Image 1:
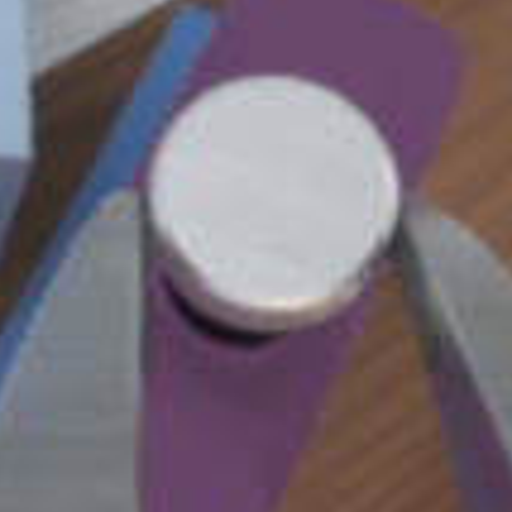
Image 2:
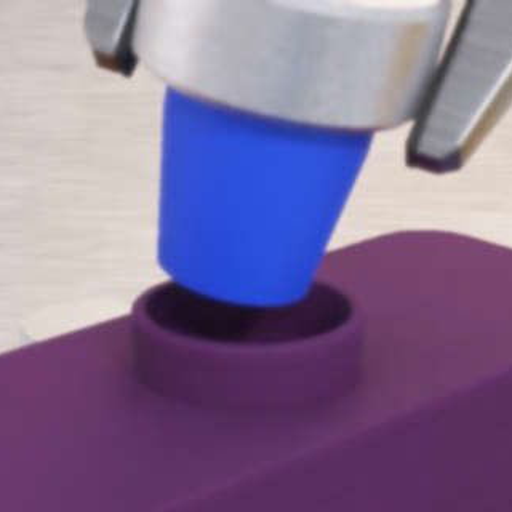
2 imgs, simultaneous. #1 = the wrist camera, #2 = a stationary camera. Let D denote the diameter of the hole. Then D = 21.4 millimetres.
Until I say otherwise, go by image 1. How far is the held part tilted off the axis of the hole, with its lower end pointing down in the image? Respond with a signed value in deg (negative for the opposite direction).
-1
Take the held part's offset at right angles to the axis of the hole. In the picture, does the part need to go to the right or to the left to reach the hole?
It needs to go to the left.
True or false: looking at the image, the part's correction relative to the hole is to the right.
False
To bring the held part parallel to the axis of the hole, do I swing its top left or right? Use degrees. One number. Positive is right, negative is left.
12
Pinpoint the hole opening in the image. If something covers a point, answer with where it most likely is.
(237, 273)
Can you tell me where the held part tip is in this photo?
(255, 264)
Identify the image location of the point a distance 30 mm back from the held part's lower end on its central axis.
(273, 192)
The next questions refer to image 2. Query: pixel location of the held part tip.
(232, 271)
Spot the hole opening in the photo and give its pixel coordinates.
(248, 306)
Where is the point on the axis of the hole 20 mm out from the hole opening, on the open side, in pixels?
(252, 114)
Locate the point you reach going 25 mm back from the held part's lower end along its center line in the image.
(288, 33)
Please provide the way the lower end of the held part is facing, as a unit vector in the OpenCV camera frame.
[-0.19, 0.86, 0.47]
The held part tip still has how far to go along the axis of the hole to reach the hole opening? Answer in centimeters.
0.4 cm
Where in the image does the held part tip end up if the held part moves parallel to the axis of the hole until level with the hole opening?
(232, 305)
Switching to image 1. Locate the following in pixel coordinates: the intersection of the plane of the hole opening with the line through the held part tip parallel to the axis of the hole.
(248, 271)
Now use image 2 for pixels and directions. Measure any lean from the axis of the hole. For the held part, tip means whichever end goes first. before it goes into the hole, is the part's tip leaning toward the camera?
no
